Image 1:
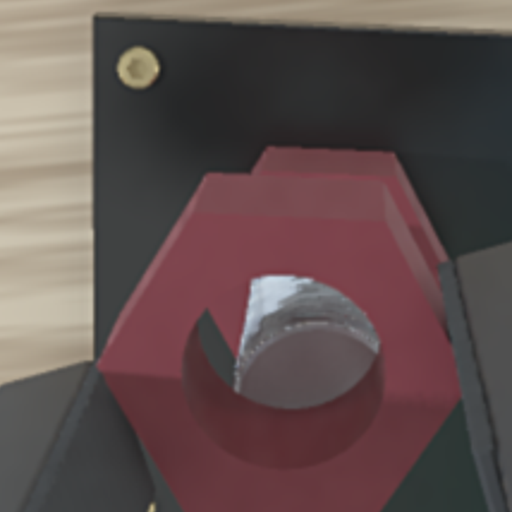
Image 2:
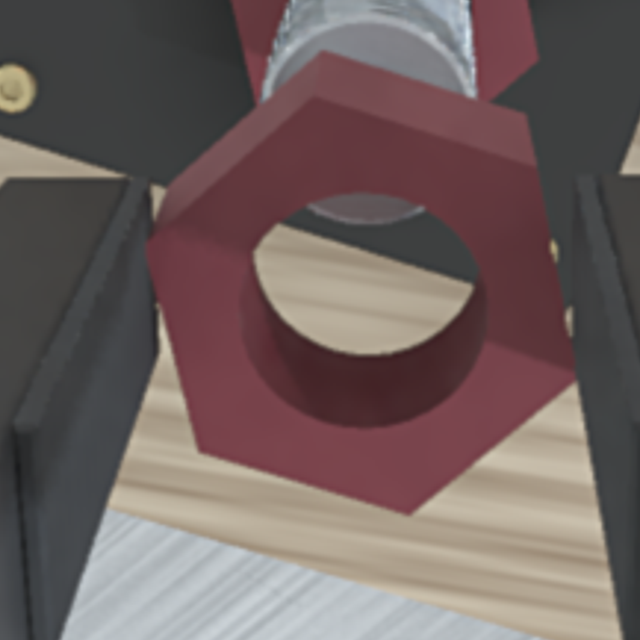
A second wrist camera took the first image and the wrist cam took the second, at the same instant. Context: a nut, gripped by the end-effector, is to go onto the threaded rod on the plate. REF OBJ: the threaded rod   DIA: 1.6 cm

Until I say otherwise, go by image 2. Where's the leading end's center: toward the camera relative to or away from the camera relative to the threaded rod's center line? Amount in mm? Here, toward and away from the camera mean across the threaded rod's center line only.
away, 8.7 mm
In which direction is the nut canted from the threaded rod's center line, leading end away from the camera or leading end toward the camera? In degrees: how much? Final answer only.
away, 1°
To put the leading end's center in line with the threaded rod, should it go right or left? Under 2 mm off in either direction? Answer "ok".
ok
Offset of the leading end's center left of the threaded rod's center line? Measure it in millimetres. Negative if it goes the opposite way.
-0.9
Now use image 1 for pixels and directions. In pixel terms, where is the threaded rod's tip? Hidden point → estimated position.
(318, 407)
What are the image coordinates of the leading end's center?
(290, 321)
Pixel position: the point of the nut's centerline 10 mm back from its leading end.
(285, 359)
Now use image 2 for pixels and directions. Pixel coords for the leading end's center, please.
(367, 247)
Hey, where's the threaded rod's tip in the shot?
(367, 123)
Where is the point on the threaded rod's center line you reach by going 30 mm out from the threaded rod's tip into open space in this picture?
(351, 264)
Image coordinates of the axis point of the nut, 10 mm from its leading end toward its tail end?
(364, 294)
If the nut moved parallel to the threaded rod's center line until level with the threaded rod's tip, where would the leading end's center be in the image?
(368, 241)
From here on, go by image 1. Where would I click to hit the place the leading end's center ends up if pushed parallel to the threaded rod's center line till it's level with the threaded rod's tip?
(290, 316)
